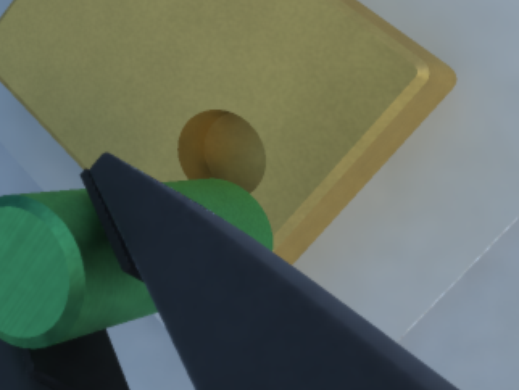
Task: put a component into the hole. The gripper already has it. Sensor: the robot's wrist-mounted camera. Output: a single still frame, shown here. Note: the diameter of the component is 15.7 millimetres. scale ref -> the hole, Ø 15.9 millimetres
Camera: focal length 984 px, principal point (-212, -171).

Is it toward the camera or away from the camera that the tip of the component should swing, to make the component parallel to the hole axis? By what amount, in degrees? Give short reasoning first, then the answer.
If it were straight, the component would be seen about 21° from end-on
It's seen about 21° from end-on
Its tail end leans 21 - 21 = 0°
Final answer: 0°
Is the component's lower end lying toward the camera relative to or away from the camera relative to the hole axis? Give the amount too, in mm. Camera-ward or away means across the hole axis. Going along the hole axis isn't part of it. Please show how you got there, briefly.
Tip at (222, 231), hole at (220, 154)
Gap along the axis ≈ 28.2 mm
Pushed straight in, it lands at (282, 221)
Its miss has a component of 44.1 px toward the camera
Scale that way ≈ 5.67 px/mm
Offset = 44.1 / 5.67 = 7.8 mm
Final answer: toward, 7.8 mm
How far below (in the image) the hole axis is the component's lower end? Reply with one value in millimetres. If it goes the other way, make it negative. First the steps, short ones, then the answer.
Tip at (222, 231), hole at (220, 154)
Gap along the axis ≈ 28.2 mm
Pushed straight in, it lands at (282, 221)
Its miss has a component of 73.2 px down in the image
Scale that way ≈ 6.08 px/mm
Offset = 73.2 / 6.08 = 12.0 mm
Final answer: 12.0
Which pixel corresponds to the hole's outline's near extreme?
(264, 149)
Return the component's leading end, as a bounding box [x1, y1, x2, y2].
[179, 186, 267, 278]
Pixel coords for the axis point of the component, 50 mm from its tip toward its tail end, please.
(67, 260)
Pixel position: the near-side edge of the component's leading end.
(265, 228)
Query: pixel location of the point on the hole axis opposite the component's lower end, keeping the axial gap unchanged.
(156, 155)
